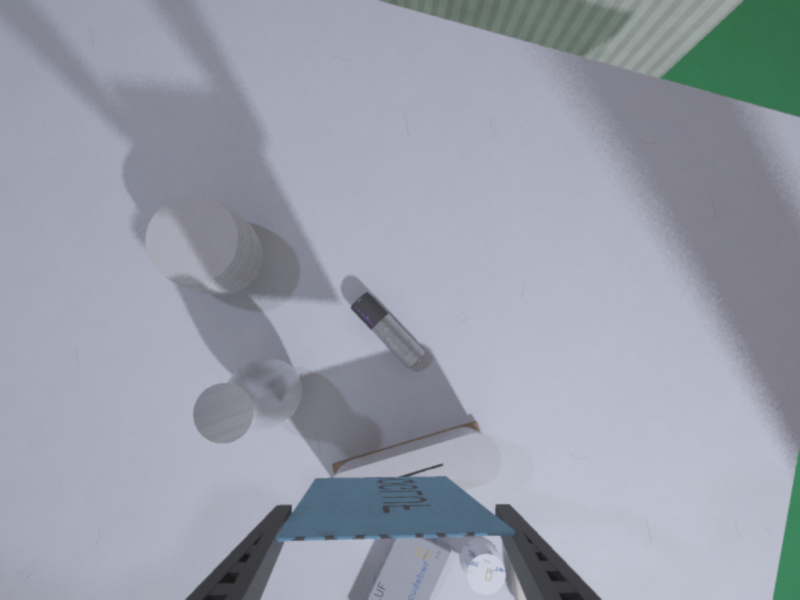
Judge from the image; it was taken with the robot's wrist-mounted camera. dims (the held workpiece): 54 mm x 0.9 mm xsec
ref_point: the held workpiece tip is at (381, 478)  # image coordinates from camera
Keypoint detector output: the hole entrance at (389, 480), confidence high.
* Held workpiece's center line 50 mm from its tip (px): (388, 503)
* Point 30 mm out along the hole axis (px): (388, 494)
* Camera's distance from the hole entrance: 23.2 cm
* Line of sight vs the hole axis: 10 degrees
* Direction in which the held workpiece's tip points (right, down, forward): [-0.08, 0.24, 0.97]
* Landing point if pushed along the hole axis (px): (384, 464)
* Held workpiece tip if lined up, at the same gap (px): (387, 497)

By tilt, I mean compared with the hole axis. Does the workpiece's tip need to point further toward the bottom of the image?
No

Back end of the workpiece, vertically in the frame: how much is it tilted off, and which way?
2°, up

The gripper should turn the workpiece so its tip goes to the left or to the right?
So the tip goes to the right.

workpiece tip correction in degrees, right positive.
5

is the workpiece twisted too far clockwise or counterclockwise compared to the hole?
clockwise

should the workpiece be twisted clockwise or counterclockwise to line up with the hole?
counterclockwise

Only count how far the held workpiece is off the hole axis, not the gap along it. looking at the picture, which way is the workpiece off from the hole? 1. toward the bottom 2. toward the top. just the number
2

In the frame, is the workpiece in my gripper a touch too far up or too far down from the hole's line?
up

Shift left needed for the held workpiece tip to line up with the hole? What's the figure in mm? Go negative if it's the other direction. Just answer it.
-2.7

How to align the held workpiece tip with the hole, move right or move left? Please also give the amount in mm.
Right, 2.7 mm
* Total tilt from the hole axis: 5 degrees
